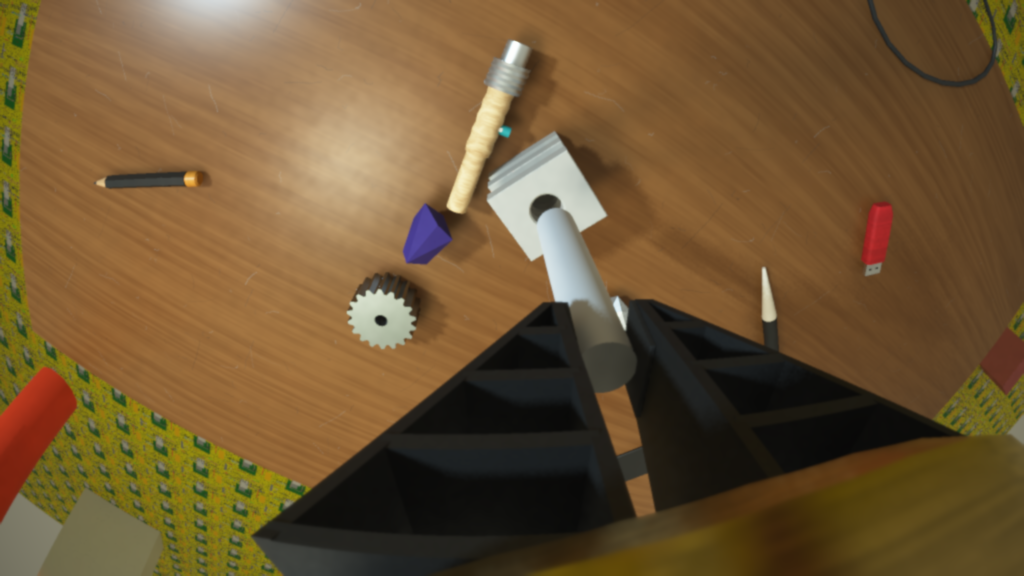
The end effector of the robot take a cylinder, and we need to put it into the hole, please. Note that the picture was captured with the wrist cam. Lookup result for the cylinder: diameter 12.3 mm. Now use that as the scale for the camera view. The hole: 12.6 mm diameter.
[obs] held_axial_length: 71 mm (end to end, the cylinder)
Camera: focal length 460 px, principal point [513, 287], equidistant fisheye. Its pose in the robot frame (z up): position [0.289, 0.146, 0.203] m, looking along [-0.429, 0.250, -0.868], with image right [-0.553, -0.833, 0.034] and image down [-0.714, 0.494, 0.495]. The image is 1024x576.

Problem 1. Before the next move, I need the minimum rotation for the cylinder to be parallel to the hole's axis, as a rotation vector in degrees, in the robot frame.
[-1, 0, 0]

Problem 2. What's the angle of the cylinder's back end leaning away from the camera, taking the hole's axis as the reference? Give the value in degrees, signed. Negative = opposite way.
0

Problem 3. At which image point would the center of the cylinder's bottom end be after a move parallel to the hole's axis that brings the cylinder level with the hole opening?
[547, 198]

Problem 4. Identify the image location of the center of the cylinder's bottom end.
[556, 226]

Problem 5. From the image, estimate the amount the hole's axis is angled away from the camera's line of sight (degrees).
21

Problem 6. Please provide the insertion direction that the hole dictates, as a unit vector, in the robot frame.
[0.00, 0.00, -1.00]

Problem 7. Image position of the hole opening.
[547, 210]

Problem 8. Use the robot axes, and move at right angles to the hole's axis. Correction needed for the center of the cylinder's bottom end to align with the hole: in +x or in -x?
-x

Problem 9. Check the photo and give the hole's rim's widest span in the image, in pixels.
33

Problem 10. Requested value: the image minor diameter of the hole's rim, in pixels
31

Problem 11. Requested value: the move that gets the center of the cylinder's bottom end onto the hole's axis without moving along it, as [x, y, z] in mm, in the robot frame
[-4.0, 2.5, 0.0]

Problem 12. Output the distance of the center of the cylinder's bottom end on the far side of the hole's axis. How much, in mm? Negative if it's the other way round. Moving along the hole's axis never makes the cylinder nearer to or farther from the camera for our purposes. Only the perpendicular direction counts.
-4.5

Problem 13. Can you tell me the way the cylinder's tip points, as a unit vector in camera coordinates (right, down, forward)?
[-0.05, -0.49, 0.87]

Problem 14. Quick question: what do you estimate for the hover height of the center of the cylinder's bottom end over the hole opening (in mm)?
27.5

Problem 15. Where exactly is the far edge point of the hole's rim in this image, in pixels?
[551, 225]

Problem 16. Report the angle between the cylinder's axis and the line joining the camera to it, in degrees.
23
